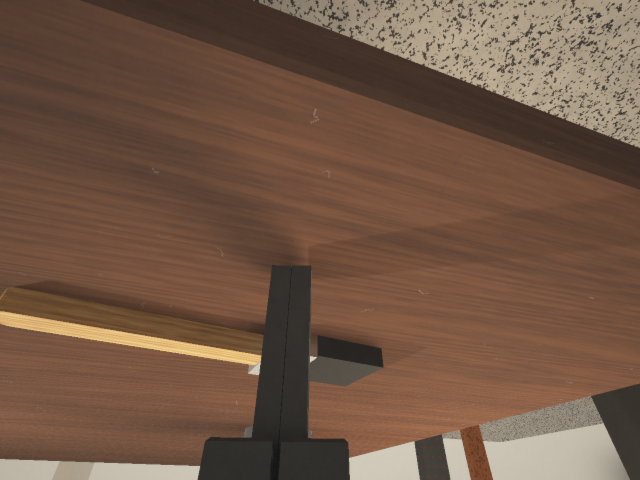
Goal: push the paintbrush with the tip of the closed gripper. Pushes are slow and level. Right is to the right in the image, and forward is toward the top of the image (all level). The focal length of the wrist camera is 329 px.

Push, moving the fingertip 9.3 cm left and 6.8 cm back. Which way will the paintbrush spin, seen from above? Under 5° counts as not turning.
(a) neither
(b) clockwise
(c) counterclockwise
c

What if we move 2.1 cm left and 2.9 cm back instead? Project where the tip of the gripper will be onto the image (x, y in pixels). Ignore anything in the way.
(252, 312)
